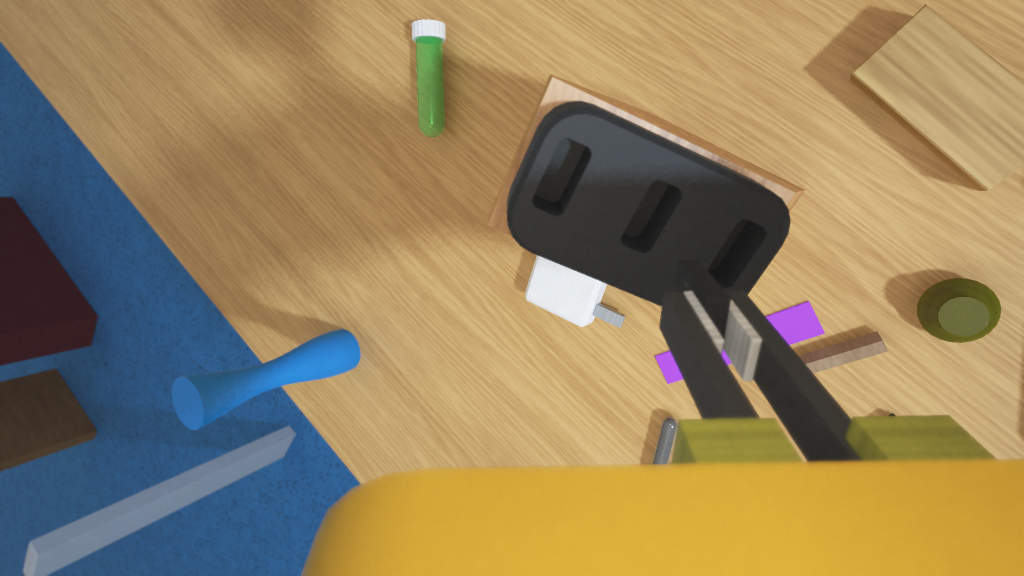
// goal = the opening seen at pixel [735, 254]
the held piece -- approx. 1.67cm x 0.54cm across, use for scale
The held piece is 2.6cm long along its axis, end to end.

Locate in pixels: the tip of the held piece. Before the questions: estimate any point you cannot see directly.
(684, 287)

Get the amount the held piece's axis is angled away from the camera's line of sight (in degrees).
29°

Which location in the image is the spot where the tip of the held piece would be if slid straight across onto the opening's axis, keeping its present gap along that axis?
(755, 276)

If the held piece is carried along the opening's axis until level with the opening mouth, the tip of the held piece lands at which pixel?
(669, 265)

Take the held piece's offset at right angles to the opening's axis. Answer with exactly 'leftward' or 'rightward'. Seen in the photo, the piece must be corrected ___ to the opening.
rightward

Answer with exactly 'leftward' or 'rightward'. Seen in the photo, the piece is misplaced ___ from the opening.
leftward

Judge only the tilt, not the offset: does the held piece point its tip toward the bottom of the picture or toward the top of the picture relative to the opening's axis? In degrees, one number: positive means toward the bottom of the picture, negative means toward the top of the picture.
2

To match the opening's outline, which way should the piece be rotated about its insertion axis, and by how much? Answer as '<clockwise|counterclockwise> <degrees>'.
clockwise 25

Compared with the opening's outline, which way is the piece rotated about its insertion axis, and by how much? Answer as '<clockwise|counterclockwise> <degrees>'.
counterclockwise 25

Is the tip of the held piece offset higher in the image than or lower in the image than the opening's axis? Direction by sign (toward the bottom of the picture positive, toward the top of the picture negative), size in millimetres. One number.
3.4

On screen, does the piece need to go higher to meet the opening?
Yes
